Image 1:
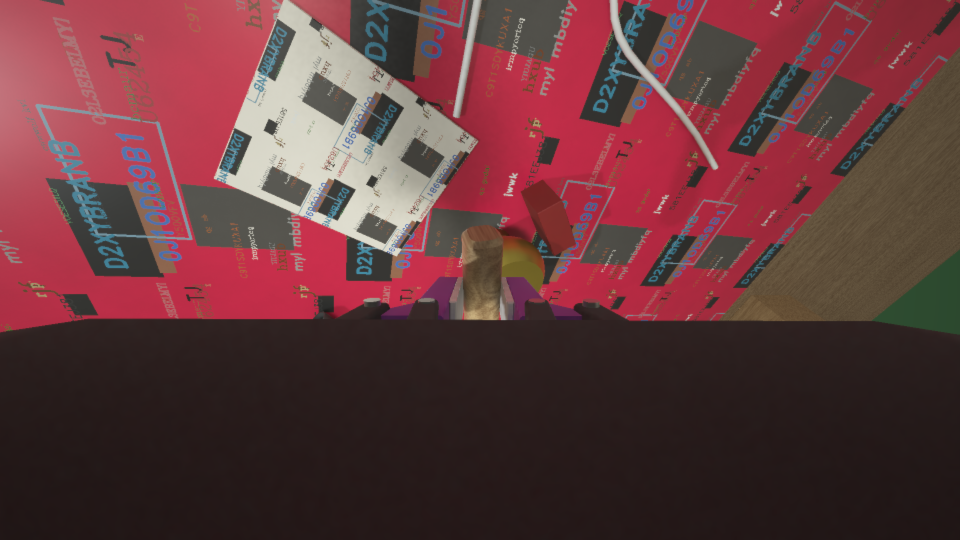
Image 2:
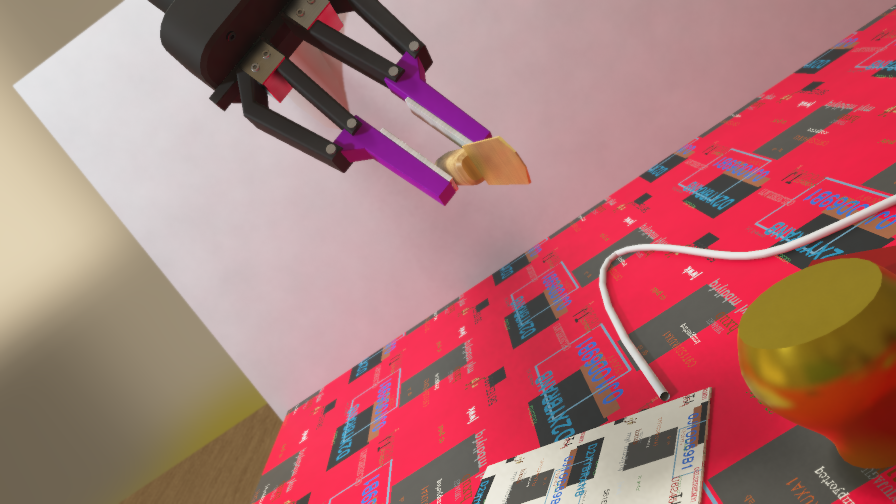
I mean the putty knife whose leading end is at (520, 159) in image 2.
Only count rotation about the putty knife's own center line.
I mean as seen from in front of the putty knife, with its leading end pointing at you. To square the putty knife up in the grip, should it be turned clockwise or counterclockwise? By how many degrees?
15.2° counterclockwise
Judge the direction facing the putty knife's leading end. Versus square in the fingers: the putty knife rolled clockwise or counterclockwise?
Clockwise
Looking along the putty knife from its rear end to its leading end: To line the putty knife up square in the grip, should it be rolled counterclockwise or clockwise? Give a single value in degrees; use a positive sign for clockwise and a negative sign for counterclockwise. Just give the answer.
15.2
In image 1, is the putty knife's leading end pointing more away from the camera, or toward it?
Away
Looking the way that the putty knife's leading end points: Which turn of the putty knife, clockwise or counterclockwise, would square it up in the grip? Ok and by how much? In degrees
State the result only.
15.2° clockwise
